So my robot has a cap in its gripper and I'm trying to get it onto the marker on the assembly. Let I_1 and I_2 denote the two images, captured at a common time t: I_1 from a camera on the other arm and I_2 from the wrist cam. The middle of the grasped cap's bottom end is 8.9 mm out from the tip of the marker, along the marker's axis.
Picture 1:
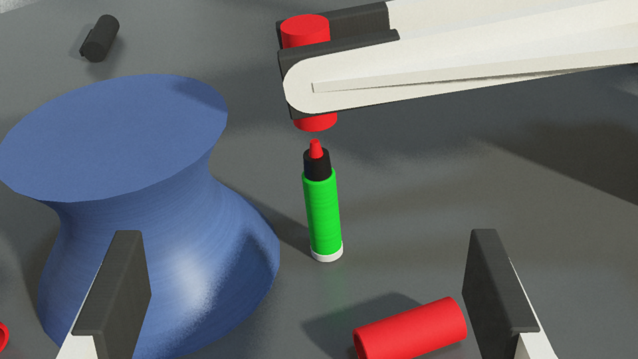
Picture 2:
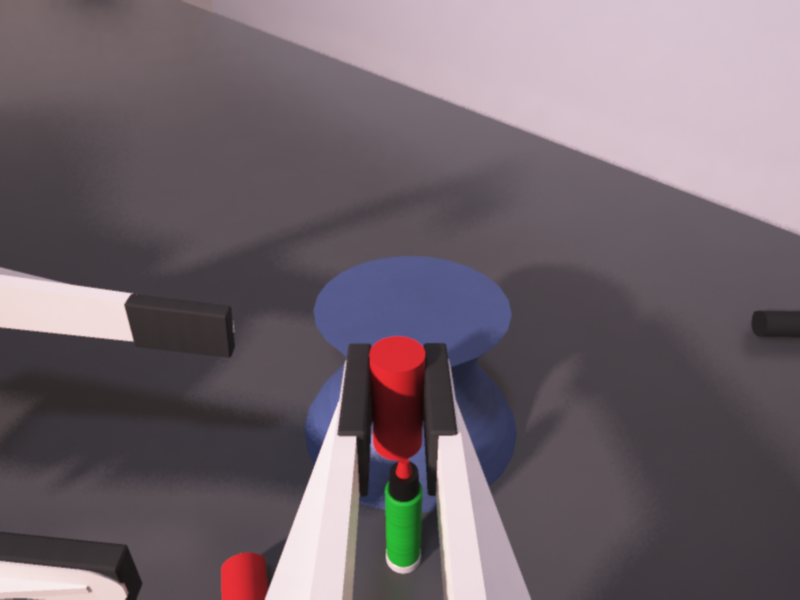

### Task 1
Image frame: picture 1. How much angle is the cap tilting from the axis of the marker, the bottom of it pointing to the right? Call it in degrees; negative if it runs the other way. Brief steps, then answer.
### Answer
Bottom at (315, 120)
30 mm back along its center line: (305, 29)
If it were straight, that would be at (305, 29)
The difference has a component of 0.0 px to the right
At about 3.57 px/mm, that's 0.0 / 3.57 = 0.0 mm
Its back end leans asin(0.0 / 30) = 0° that way
Answer: 0

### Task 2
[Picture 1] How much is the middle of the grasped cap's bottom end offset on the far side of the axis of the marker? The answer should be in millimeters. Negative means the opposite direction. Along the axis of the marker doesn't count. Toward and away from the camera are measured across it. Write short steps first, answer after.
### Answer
Picture 1: bottom at (315, 120), marker at (314, 141)
Picture 2: bottom at (397, 441), marker at (404, 460)
Let g be the gap along the axis, d the offset away from picture 1's camera, and s the offset to the right in picture 1
s ≈ 1.0 mm
In picture 1 it looks 6.4 mm out along the axis: 0.83 g + 0.56 d = 6.4
In picture 2 it looks -1.8 mm across the axis (right is positive): 1.0 d + 0.01 s = -1.8
Solving: g = 8.9 mm, d = -1.8 mm
Answer: -1.8

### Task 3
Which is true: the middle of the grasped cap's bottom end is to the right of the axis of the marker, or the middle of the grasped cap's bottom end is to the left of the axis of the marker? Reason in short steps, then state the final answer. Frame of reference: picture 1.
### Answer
Bottom at (315, 120), marker at (314, 141)
Gap along the axis ≈ 8.9 mm
Pushed straight on, it lands at (317, 144)
Its miss has a component of 3.0 px to the right
Scale that way ≈ 3.14 px/mm
Offset = 3.0 / 3.14 = 1.0 mm
Answer: Right
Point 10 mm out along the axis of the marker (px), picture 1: (311, 114)
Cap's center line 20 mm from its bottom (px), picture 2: (397, 388)
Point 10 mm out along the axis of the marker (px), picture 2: (404, 436)
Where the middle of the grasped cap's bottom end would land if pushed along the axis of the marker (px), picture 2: (397, 463)

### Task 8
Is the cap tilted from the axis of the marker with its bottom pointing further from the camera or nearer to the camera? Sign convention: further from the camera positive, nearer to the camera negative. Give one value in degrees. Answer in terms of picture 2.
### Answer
0

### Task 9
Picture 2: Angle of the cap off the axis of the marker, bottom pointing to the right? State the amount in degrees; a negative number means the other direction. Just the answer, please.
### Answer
0

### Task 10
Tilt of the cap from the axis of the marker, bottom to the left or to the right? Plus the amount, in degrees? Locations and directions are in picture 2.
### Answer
0°
